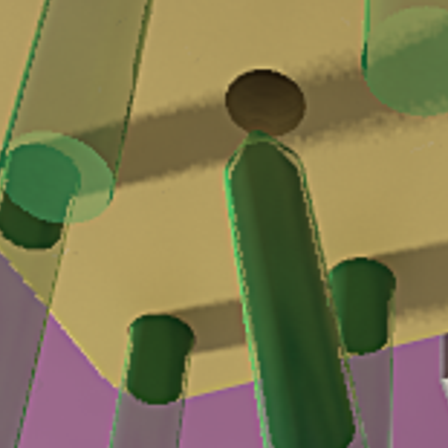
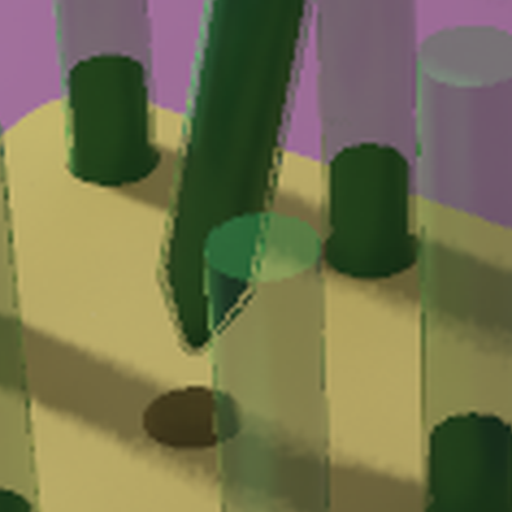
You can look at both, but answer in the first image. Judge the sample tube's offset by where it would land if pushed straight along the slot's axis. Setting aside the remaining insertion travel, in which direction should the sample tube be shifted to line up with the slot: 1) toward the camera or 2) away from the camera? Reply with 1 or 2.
2
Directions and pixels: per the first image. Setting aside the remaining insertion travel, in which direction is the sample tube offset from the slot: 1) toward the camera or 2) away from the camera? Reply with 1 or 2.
1
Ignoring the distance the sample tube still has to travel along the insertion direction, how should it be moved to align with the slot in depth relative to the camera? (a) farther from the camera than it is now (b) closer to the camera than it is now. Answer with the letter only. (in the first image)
a
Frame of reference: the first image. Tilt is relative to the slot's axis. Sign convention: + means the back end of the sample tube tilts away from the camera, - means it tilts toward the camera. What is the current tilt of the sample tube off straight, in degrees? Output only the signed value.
-8
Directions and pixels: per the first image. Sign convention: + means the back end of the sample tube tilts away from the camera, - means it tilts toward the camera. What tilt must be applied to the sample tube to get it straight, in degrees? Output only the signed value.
+8
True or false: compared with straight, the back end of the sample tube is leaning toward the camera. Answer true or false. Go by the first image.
true
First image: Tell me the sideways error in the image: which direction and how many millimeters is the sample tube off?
Left, 0.6 mm
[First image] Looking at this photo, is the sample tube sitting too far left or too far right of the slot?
It's sitting too far left.
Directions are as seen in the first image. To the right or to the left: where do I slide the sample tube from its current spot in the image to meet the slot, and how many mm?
To the right, 0.6 mm
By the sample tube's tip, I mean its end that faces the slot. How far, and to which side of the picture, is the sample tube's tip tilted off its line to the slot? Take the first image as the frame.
9° to the left
